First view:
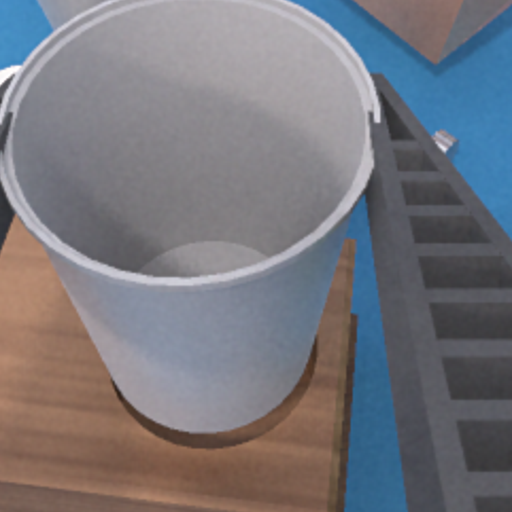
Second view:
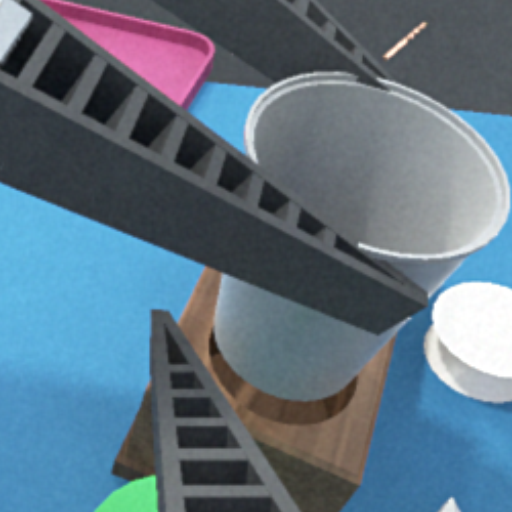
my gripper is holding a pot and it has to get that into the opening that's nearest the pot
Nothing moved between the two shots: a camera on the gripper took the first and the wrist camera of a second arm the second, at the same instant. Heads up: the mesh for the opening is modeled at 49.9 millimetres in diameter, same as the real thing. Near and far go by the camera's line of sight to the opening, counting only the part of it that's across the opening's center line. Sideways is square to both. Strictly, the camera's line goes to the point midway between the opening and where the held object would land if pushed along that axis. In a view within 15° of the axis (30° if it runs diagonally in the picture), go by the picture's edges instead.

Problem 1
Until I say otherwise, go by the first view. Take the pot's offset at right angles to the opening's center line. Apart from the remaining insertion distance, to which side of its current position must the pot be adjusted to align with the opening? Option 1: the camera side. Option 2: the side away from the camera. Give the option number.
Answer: 2
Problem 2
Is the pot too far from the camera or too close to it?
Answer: Too close to the camera, by 2.0 mm.
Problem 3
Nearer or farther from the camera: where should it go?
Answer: farther
